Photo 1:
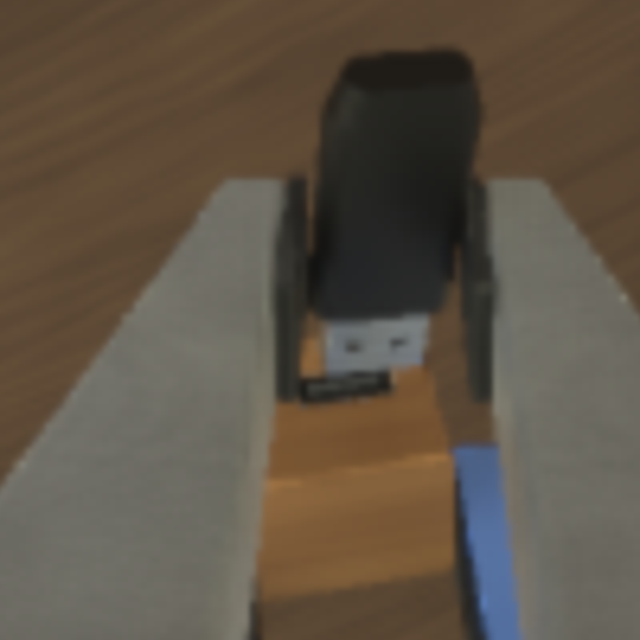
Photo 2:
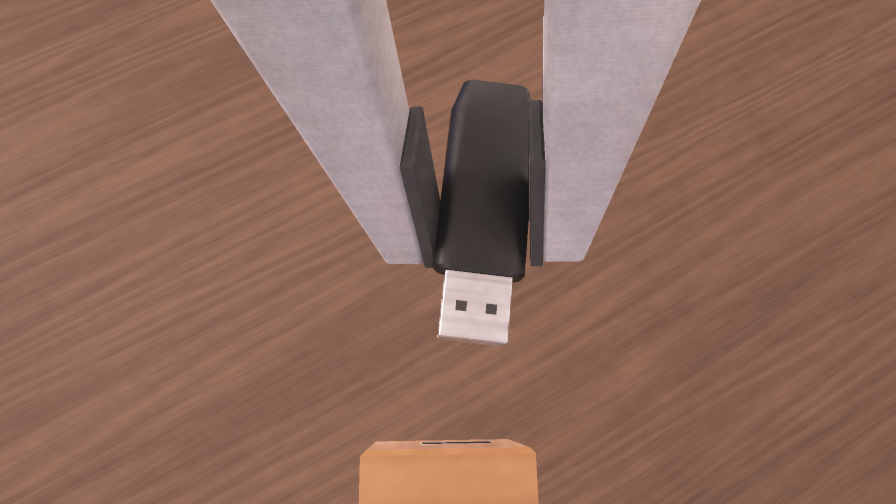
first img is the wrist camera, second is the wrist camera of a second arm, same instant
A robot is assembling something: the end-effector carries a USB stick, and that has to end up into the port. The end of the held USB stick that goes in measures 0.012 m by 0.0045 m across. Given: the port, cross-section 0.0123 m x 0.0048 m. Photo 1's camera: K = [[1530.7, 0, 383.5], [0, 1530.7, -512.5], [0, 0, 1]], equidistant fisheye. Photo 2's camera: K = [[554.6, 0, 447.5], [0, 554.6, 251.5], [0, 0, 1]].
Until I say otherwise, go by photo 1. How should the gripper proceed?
Swing the USB stick's rear end 7° left, pivoting on its tip. Move the USB stick 3.3 mm left and 7.4 mm farther from the camera. Then guide it straight in.
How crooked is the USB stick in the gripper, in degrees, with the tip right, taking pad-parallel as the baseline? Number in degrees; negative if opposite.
-5
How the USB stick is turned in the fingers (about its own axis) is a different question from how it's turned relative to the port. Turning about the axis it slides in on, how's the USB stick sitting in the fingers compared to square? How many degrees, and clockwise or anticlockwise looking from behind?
11 degrees anticlockwise
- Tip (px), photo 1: (368, 357)
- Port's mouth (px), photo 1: (344, 385)
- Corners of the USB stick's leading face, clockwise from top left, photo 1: (316, 347), (413, 338), (421, 366), (323, 376)
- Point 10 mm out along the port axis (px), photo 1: (340, 344)
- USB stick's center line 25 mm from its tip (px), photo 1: (387, 228)
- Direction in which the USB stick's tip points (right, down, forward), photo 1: [-0.09, 0.93, 0.36]
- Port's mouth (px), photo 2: (456, 442)
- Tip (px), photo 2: (471, 341)
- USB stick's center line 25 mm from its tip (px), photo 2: (484, 207)
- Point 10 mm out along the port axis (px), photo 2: (455, 385)
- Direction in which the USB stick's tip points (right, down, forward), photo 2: [-0.11, 0.96, -0.27]
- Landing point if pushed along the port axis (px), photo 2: (474, 445)
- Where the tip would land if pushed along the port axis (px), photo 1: (374, 429)
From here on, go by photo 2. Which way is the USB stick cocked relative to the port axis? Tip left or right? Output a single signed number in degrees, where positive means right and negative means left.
-7
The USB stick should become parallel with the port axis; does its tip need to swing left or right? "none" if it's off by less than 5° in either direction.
Right
